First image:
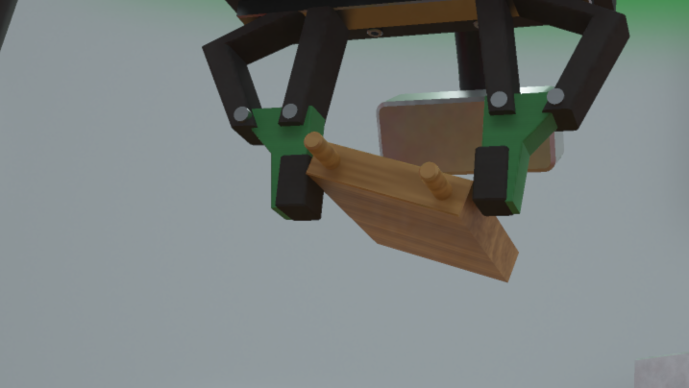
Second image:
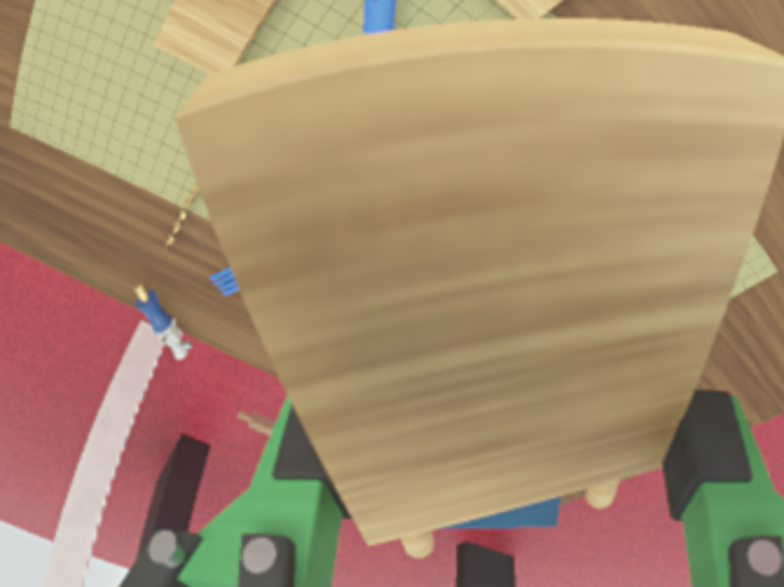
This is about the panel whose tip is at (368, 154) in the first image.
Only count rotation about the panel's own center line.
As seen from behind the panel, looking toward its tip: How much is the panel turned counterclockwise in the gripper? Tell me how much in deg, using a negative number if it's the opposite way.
17
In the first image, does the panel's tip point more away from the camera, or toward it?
toward
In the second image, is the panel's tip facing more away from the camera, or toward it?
away
